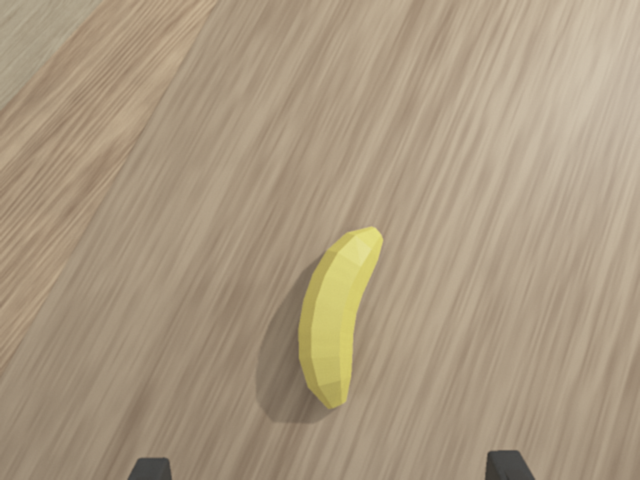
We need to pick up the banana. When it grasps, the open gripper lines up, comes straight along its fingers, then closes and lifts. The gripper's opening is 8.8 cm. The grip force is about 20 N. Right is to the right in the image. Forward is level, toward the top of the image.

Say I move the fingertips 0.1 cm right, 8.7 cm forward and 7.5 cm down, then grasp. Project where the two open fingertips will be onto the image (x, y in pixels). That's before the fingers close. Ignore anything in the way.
(237, 240) and (418, 236)

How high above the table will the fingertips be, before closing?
3.1 cm

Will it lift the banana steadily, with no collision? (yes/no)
no
